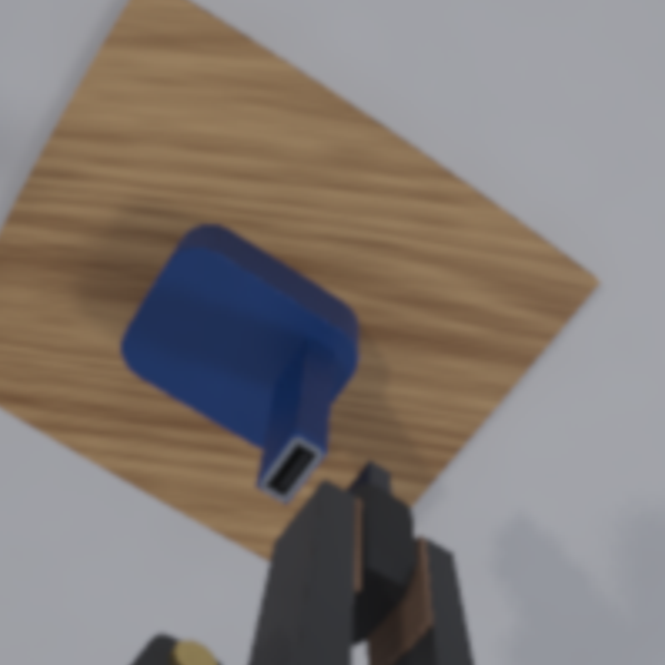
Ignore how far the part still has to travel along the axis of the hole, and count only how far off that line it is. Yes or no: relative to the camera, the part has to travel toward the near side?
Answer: No

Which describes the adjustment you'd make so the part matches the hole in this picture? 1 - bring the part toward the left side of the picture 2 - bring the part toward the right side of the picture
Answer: 1
